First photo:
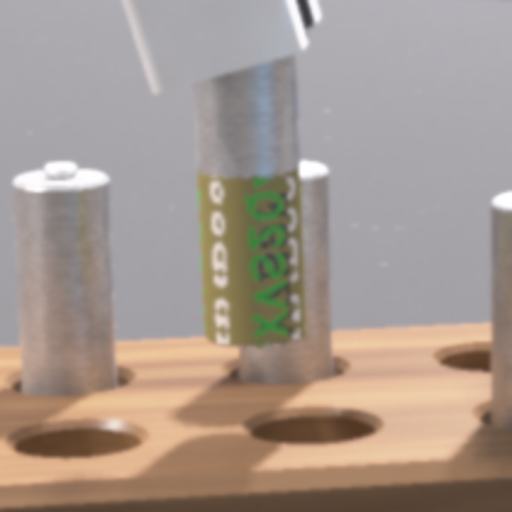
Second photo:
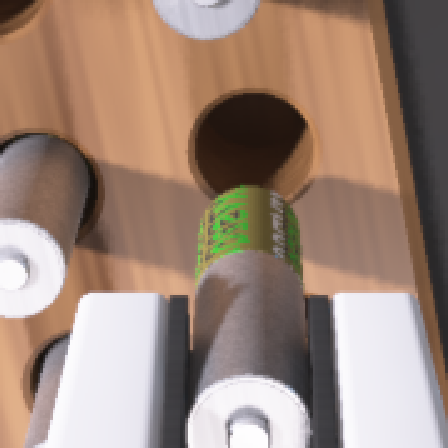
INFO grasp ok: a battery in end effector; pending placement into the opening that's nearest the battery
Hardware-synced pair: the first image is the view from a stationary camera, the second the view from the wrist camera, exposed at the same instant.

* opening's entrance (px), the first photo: (313, 425)
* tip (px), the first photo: (255, 337)
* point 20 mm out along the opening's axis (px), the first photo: (309, 234)
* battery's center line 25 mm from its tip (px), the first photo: (245, 94)
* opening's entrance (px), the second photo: (254, 151)
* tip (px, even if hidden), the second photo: (249, 231)
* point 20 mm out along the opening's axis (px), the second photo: (255, 217)
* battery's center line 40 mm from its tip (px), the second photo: (249, 411)
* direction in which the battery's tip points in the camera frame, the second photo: [0.00, -0.35, 0.94]
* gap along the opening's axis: 9.2 mm
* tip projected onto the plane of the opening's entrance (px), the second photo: (249, 201)
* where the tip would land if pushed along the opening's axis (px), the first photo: (258, 423)
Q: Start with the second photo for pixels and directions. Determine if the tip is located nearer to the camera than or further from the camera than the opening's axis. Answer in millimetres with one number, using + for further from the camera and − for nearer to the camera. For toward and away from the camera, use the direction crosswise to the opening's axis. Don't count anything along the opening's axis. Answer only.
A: 5.7
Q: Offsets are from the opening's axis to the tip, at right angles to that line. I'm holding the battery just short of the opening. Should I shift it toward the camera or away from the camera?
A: I should shift it toward the camera.
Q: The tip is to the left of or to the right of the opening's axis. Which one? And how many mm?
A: left, 0.6 mm
